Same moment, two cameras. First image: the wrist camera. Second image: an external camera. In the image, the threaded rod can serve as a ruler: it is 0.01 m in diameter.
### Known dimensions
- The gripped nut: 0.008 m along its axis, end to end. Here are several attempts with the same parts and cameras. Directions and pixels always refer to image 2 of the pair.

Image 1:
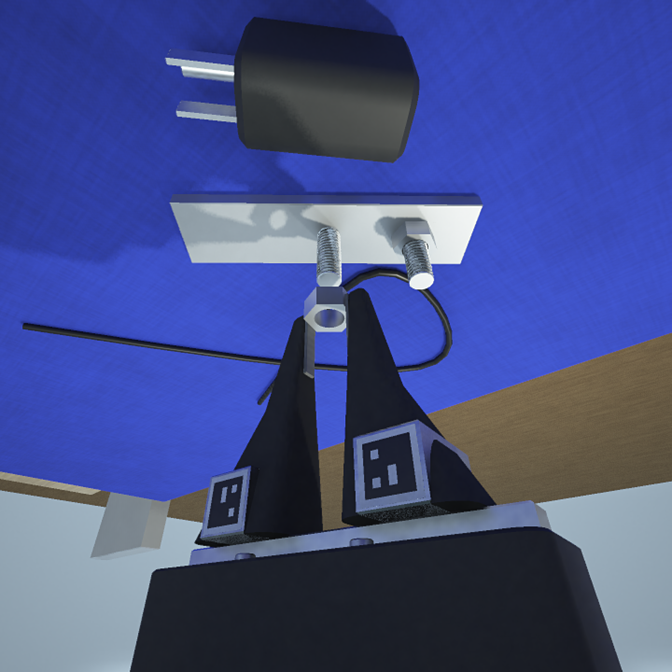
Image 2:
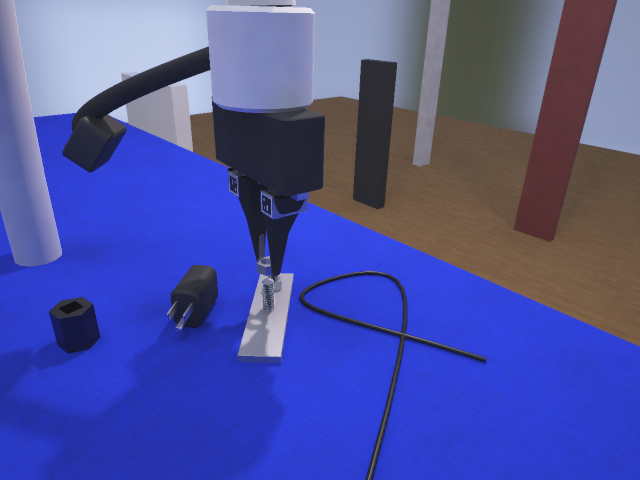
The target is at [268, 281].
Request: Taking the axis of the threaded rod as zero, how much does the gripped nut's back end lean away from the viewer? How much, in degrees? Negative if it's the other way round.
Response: 0.0
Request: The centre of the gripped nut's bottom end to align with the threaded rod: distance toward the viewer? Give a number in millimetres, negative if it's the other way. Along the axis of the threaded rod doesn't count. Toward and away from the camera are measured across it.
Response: 0.0
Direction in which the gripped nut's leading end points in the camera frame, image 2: [-0.02, 0.90, 0.44]
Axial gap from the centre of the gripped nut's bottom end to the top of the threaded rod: 9.9 mm

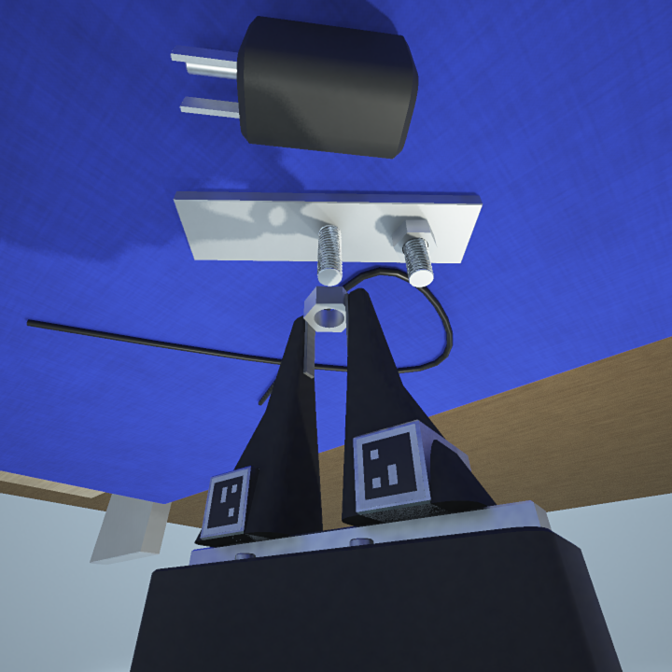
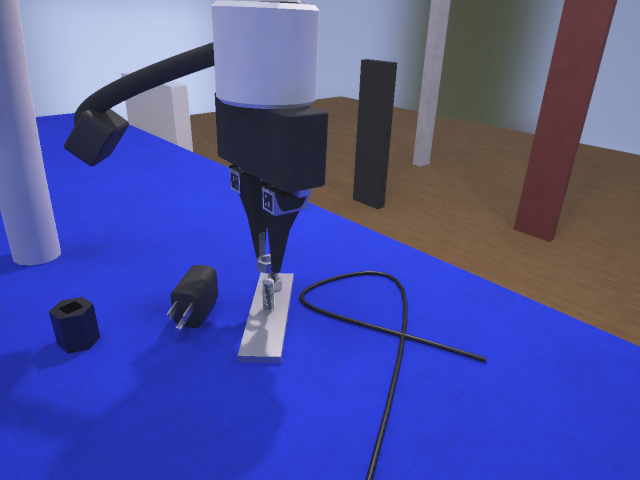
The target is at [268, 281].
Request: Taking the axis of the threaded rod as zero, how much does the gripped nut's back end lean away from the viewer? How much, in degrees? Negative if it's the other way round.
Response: 0.0
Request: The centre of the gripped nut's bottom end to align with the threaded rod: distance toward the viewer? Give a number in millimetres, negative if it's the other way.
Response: 0.0
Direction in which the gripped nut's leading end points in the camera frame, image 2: [-0.02, 0.90, 0.44]
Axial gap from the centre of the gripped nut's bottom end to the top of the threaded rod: 11.9 mm

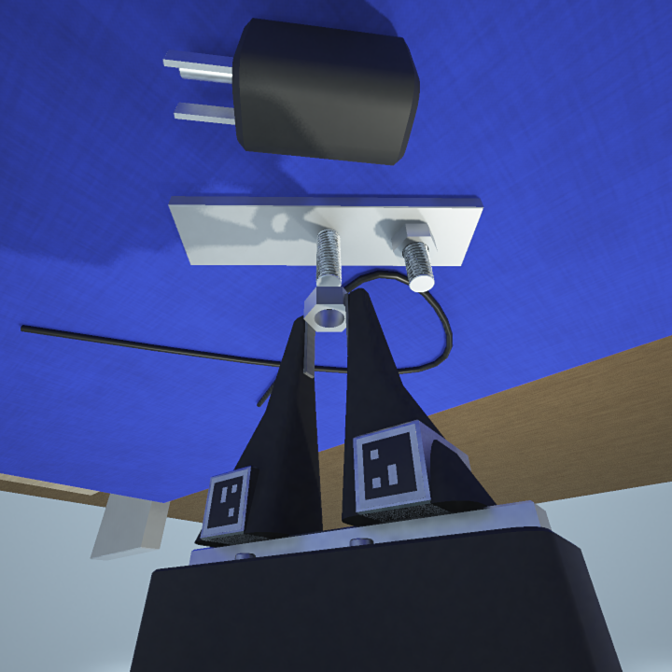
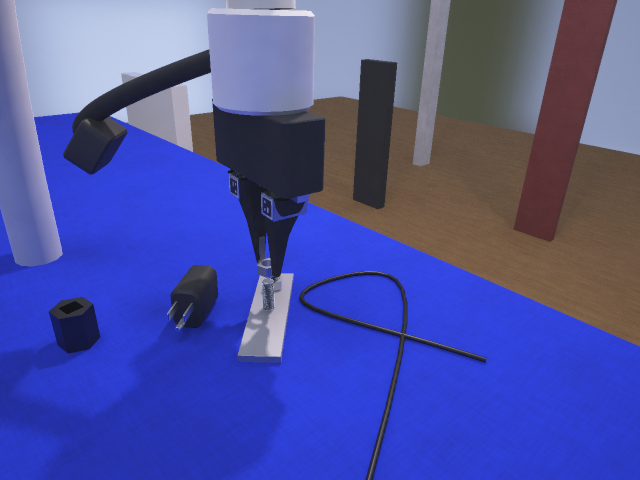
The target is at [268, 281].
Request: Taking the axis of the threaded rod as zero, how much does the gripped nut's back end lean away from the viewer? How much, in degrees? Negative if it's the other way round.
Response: -0.1
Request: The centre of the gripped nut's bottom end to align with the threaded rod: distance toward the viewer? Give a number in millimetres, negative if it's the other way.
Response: 0.1
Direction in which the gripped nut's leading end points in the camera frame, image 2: [-0.03, 0.90, 0.44]
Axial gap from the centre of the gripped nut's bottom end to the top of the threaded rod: 8.2 mm

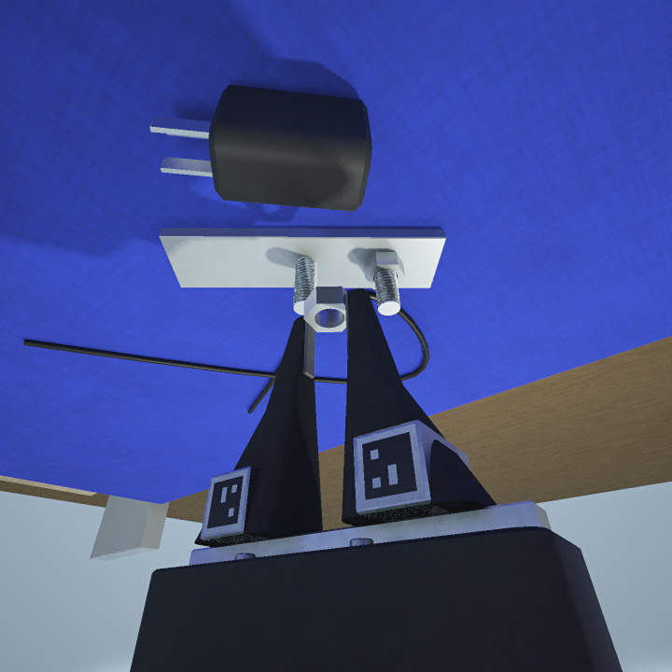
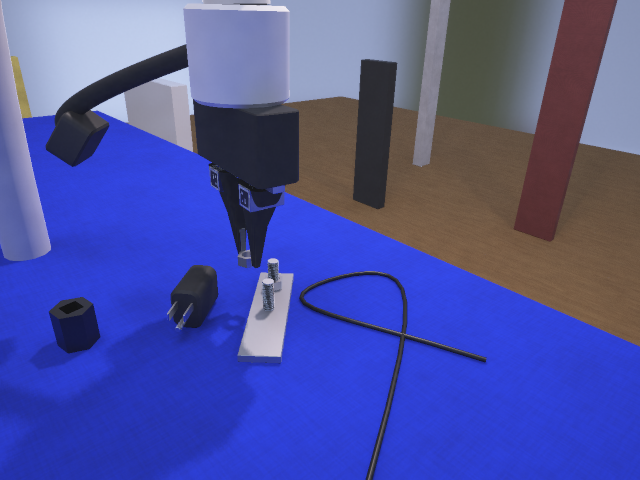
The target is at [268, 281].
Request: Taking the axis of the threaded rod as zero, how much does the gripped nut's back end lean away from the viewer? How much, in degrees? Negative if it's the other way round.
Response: 1.9
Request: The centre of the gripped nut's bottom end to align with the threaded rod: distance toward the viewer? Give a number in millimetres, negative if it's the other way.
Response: 12.6
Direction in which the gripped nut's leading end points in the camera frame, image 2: [0.00, 0.91, 0.41]
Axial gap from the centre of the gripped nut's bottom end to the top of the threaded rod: 10.5 mm

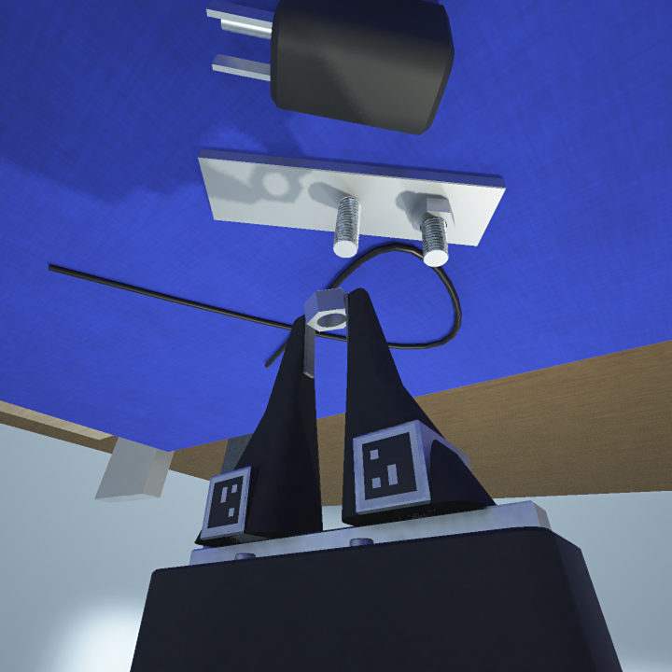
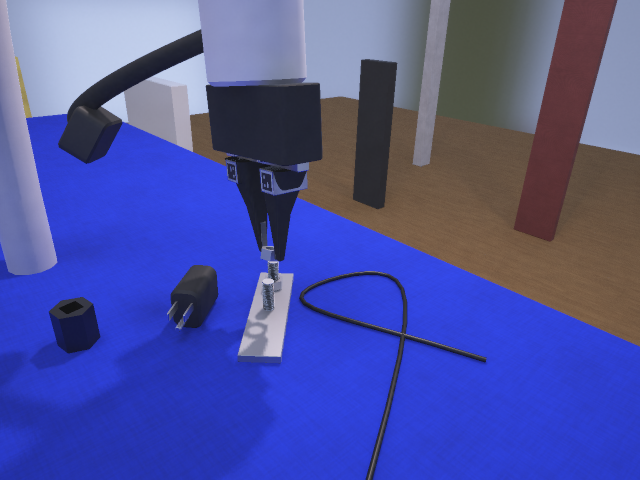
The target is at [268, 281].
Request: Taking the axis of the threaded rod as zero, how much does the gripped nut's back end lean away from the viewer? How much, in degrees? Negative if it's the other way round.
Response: 13.8
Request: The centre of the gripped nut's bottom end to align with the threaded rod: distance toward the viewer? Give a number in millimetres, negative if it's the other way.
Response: -4.9
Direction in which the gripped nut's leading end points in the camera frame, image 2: [-0.16, 0.97, 0.20]
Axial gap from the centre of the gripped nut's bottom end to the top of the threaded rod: 23.2 mm
